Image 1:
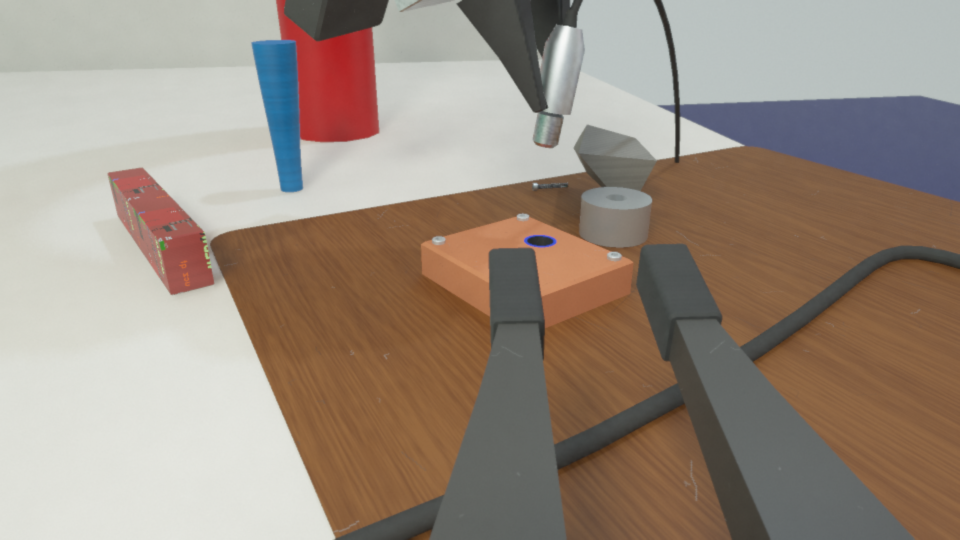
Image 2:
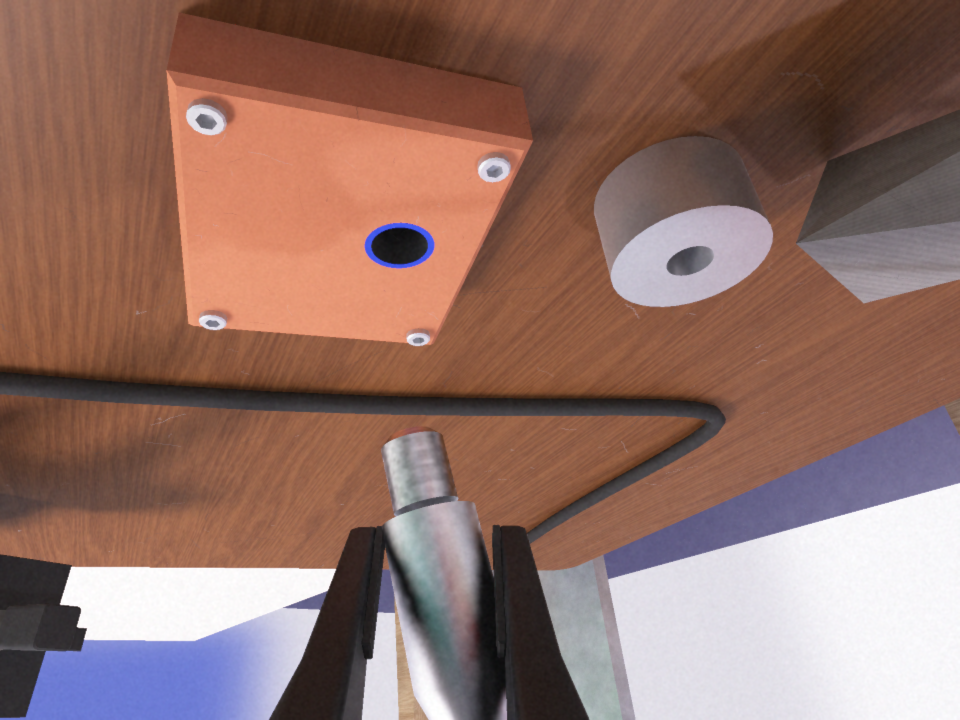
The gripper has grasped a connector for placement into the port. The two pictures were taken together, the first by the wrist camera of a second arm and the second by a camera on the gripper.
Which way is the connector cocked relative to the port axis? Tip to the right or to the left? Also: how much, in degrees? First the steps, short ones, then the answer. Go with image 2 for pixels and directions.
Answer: Tip at (410,434)
30 mm back along its center line: (452,620)
If it were straight, that would be at (420,624)
The difference has a component of 32.4 px to the right
At about 6.8 px/mm, that's 32.4 / 6.8 = 4.8 mm
Its tail end leans asin(4.8 / 30) = 9° that way, so its tip points to the left
Answer: left, 9 degrees

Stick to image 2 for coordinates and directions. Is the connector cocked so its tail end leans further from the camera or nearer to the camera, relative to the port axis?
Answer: further

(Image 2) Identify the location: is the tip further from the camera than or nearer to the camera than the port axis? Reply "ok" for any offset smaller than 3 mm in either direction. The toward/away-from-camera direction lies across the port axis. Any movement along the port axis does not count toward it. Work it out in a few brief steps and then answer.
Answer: Image 2: tip at (410,434), port at (399,246)
Image 1: tip at (544,146), port at (540,241)
Let g be the gap along the axis, d the offset away from image 2's camera, and s the offset to the right in image 2
s ≈ 0.0 mm
In image 2 it looks 31.4 mm out along the axis: 0.77 g + 0.64 d = 31.4
In image 1 it looks 37.9 mm out along the axis: 0.93 g - 0.21 d + 0.32 s = 37.9
Solving: g = 40.8 mm, d = 0.0 mm
Answer: ok

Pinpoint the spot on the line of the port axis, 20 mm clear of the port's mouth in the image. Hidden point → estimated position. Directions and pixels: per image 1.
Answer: (542,196)

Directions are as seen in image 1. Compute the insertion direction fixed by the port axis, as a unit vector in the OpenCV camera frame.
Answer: [0.00, 0.91, 0.42]

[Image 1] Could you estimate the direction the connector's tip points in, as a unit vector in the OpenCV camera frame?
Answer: [-0.17, 0.92, 0.35]

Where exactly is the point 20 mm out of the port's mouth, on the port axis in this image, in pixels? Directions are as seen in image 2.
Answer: (404,330)

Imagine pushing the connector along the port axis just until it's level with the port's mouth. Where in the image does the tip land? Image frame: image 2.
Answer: (399,246)

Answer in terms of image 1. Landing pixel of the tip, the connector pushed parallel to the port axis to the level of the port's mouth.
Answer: (540,241)

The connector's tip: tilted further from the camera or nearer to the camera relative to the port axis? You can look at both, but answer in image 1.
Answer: nearer

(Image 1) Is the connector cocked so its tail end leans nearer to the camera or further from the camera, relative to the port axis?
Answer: further
